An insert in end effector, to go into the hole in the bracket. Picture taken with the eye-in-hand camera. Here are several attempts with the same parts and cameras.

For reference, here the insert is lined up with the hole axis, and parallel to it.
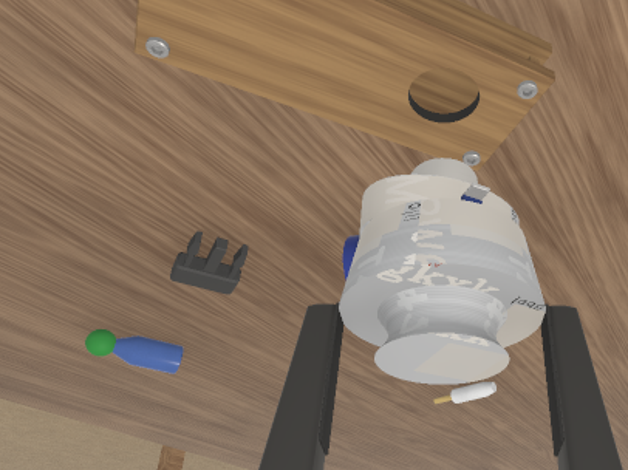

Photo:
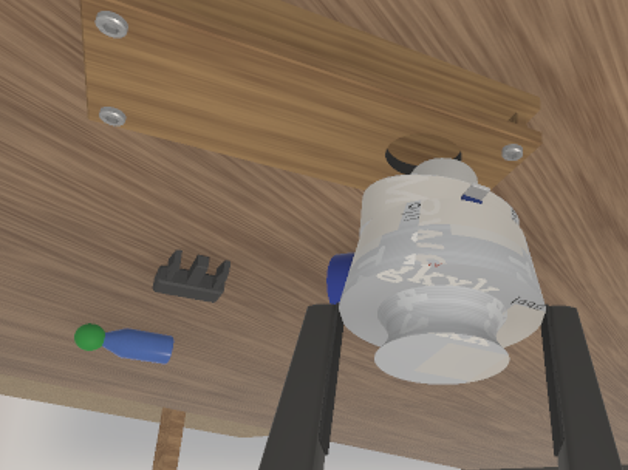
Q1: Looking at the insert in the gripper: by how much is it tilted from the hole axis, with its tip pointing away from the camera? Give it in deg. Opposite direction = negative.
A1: 7

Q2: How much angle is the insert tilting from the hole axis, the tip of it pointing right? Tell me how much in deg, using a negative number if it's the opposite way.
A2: 0

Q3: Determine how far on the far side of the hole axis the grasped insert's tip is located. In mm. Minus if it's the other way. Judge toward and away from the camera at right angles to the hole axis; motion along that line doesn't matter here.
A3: -0.5

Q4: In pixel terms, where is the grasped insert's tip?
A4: (443, 179)

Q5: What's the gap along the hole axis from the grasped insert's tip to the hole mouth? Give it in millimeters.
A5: 7.1 mm

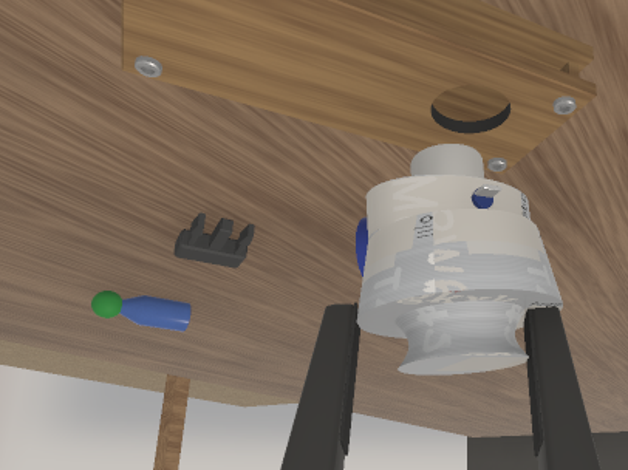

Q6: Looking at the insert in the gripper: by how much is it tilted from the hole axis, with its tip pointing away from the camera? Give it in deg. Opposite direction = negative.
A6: -3

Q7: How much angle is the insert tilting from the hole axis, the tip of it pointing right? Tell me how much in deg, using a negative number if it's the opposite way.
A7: -5

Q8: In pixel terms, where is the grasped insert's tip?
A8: (446, 161)

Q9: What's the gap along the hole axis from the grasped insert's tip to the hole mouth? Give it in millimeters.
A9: 14.2 mm

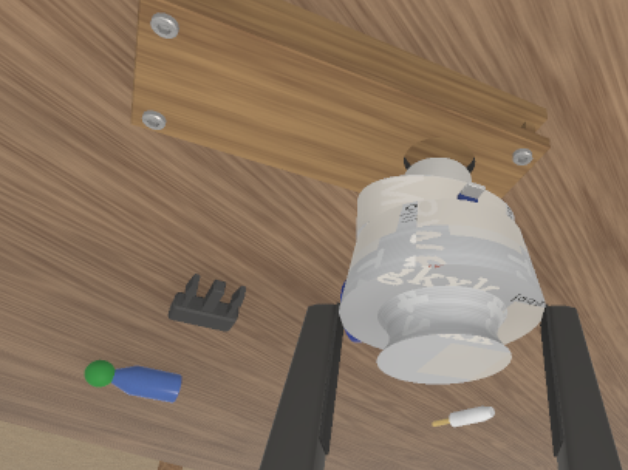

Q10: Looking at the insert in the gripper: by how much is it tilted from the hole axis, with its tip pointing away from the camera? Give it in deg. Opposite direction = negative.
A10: 0

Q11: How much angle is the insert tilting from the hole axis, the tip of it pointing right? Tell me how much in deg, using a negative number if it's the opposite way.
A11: -2

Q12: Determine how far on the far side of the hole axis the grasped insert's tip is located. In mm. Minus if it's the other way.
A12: -9.4

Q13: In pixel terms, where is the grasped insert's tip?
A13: (437, 179)

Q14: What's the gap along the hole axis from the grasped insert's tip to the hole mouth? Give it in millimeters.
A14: 13.4 mm
